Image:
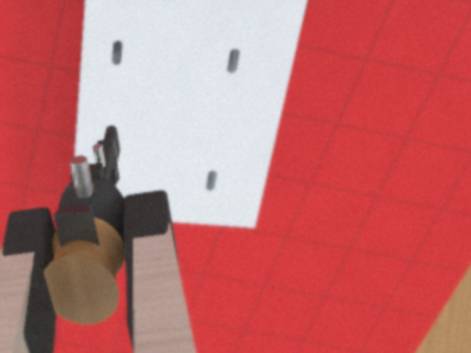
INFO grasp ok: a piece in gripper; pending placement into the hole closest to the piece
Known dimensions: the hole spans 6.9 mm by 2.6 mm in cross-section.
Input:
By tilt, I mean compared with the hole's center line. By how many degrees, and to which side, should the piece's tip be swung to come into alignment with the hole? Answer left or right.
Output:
6 degrees, left
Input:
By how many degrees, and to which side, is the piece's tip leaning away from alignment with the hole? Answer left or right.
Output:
6 degrees, right
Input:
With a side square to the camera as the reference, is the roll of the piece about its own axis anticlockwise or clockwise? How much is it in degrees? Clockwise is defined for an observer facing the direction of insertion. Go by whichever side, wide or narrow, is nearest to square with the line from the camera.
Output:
Anticlockwise, 19 degrees
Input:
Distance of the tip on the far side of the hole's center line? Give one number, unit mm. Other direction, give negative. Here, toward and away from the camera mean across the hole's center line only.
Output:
-1.8
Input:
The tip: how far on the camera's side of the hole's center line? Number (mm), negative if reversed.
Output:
1.8
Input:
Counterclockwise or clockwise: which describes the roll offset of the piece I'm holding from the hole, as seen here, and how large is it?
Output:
Counterclockwise, 13°.
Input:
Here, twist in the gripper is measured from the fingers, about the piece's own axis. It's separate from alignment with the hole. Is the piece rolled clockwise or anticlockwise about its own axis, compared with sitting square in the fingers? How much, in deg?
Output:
Clockwise, 2 degrees
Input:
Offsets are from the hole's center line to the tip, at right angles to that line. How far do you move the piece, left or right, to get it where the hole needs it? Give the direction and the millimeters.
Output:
1.1 mm right
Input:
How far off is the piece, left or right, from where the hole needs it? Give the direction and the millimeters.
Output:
1.1 mm left
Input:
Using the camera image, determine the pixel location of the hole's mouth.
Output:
(117, 52)
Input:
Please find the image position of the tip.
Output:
(113, 138)
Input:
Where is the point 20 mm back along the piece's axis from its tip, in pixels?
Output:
(100, 195)
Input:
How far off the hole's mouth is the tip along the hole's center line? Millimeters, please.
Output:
45.5 mm
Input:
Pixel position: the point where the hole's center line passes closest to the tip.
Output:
(118, 146)
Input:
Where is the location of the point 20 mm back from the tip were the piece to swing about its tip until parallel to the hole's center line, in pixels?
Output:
(113, 197)
